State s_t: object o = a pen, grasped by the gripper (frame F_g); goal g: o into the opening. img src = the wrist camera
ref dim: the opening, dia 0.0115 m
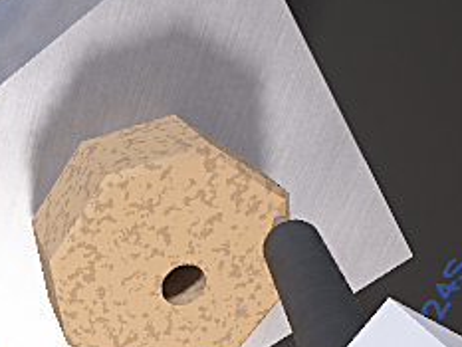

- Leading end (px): x=277, y=215
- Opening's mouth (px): x=183, y=285
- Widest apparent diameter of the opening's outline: 47 px
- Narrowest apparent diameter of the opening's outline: 38 px
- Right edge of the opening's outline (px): x=205, y=284
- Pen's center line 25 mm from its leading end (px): x=295, y=253
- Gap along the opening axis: 22.5 mm
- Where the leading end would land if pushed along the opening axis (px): x=240, y=183

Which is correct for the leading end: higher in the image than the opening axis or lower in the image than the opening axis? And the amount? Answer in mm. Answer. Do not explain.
26.1 mm higher

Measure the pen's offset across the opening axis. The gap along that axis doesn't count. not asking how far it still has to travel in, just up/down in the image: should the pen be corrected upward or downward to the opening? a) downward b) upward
a

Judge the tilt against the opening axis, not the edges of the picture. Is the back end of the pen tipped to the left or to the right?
left

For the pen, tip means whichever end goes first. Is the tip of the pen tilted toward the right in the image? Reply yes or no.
yes

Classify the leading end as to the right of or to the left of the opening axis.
Right

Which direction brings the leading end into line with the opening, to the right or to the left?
Left

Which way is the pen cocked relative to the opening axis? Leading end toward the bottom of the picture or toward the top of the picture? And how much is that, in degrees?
2° down

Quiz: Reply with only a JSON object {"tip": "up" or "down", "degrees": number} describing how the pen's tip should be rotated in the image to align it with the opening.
{"tip": "up", "degrees": 2}
